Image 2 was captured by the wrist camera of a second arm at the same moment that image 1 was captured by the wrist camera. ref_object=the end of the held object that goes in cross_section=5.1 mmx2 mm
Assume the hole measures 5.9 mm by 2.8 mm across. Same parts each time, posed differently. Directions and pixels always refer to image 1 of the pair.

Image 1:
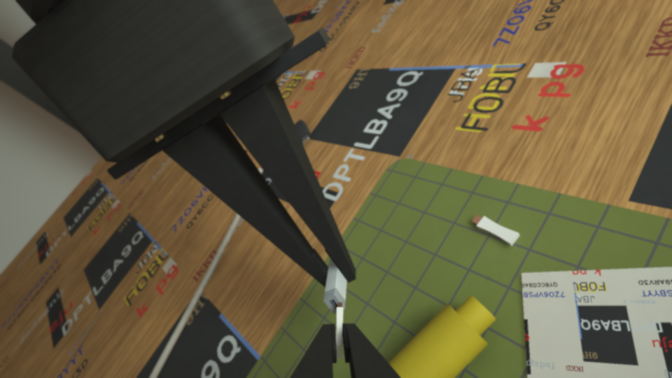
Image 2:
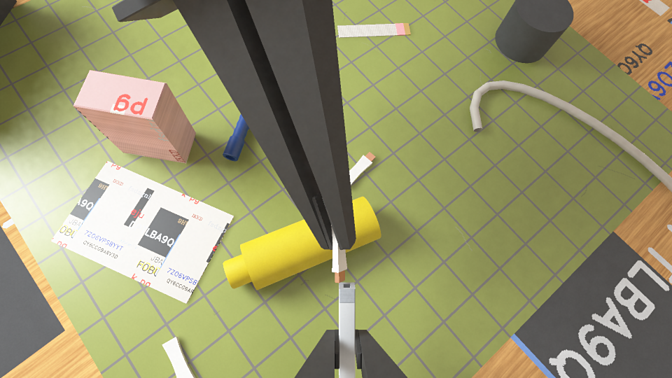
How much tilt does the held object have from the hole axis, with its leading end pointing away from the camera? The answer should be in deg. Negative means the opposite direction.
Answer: -1
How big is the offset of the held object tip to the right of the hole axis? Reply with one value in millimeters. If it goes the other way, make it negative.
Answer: 3.0
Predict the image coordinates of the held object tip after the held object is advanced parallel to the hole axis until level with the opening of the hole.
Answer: (340, 304)

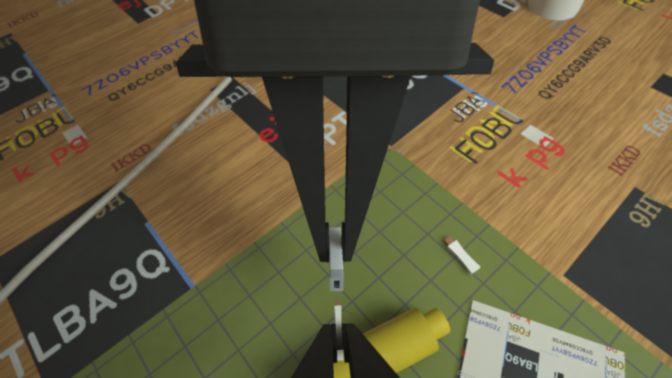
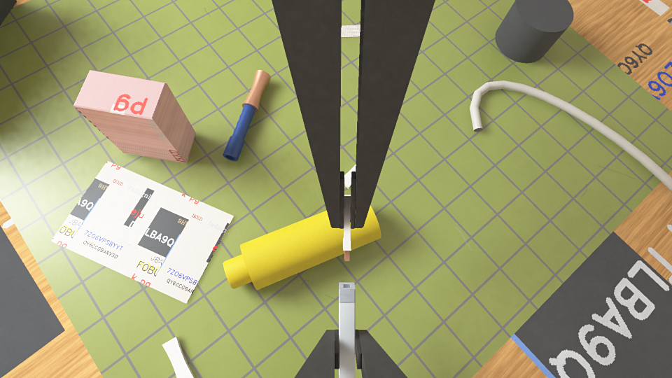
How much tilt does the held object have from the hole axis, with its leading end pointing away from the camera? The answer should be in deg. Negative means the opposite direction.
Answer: 0
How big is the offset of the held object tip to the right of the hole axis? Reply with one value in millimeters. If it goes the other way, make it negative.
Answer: 0.0
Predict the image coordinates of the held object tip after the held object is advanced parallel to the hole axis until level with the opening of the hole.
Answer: (336, 284)
